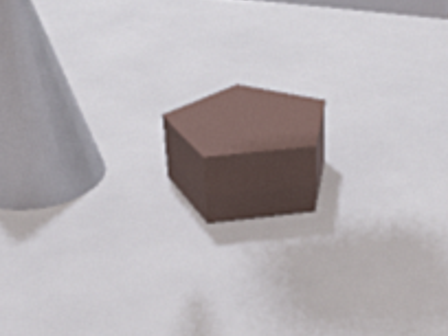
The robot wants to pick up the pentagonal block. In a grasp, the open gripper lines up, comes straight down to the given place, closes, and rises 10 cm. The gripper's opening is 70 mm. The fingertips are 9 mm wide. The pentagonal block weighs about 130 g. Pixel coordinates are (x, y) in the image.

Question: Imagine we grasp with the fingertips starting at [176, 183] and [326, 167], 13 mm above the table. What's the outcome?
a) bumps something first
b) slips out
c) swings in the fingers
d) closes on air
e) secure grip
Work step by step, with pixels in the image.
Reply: Way in: clear.
The fingers overlap it by 21 mm from their tips.
Width at the pads: 62 mm
Once gripped, the pads press on it about 20° from head-on.
Weight: about 130 g
Center of mass: [250, 150], 18 mm horizontally from the middle of where it's gripped
The pads can hold that.
Answer: e
